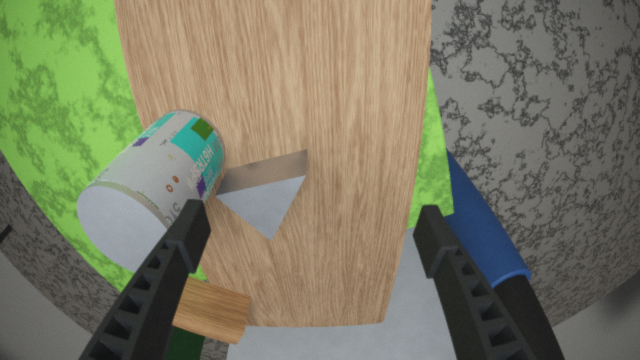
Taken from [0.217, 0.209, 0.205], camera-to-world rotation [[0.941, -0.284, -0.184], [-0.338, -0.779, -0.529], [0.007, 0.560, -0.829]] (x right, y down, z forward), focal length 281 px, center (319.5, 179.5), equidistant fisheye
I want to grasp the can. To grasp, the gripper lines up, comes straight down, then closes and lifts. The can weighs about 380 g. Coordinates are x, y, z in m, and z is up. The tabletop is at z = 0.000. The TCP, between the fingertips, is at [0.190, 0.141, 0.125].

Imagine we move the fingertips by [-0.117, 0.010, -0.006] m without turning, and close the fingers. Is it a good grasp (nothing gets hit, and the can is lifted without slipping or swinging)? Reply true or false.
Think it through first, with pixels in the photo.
Open fingertips: [71, 237] and [176, 254]
Their height above the table: 0.119 m
Way in: clear.
Between the pads: nothing. They close 0.009 m short of it.
Answer: false

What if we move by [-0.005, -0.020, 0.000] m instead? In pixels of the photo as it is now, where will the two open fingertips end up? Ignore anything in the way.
[223, 249] and [411, 253]

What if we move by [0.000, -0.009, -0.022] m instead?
[231, 198] and [406, 202]
